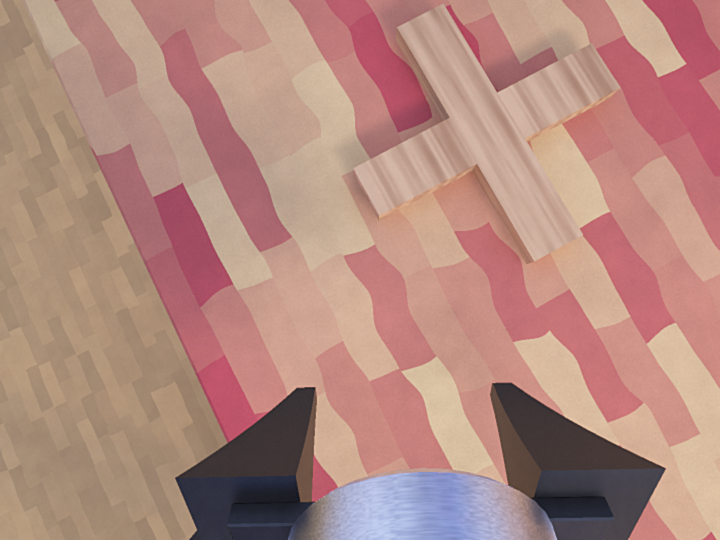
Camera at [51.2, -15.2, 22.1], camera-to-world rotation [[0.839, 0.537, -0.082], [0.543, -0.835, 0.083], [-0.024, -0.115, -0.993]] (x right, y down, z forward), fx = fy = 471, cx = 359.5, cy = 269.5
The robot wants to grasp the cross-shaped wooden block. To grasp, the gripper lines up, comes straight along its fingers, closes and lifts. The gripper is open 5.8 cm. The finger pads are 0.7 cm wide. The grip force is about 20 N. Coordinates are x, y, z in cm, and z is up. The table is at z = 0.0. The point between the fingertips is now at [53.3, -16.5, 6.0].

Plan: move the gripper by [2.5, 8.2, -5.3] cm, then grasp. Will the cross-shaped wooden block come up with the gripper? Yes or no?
No

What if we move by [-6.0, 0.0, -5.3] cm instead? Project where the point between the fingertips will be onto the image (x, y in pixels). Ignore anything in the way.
[284, 301]

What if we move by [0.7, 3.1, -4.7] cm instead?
[448, 323]
